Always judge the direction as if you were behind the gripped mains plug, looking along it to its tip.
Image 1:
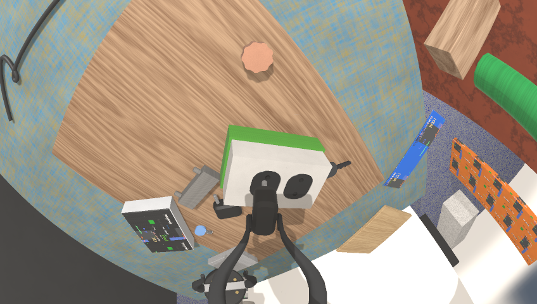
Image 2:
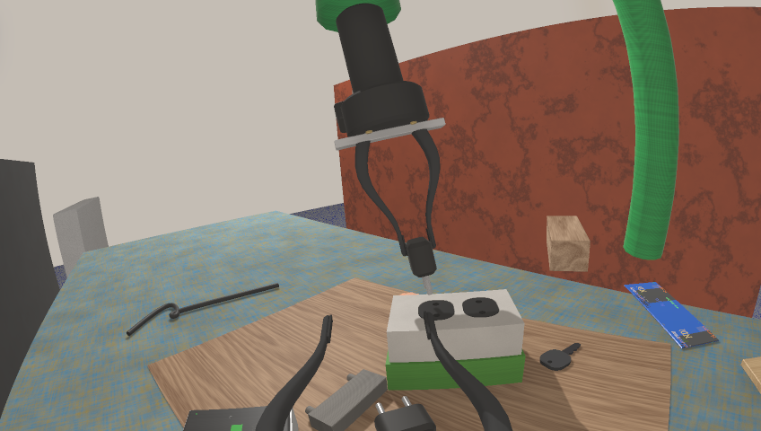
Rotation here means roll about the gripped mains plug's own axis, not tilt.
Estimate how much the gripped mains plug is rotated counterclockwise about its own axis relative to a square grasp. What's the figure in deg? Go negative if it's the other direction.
-6.9

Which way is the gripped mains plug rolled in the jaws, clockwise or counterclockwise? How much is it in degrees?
6.9° clockwise
